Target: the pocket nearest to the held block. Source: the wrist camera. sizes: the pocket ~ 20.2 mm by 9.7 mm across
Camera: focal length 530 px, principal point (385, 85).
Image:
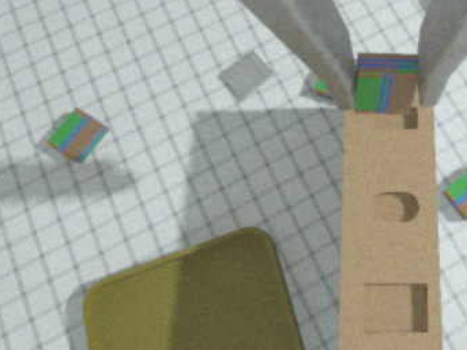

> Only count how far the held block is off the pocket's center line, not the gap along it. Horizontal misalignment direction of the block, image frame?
left
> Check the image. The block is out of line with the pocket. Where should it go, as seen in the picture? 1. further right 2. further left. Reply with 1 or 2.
1
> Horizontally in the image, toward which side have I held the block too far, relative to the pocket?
The left.
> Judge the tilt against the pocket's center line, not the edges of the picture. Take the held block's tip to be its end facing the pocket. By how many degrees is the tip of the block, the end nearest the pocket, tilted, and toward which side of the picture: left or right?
5° to the left
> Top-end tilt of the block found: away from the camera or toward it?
The top end is tilted 15° away from the camera.
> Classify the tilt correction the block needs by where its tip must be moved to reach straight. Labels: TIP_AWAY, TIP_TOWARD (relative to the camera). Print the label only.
TIP_AWAY
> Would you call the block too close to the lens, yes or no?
Yes
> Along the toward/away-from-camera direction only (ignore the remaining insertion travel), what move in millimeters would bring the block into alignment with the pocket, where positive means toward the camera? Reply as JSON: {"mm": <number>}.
{"mm": -7.3}
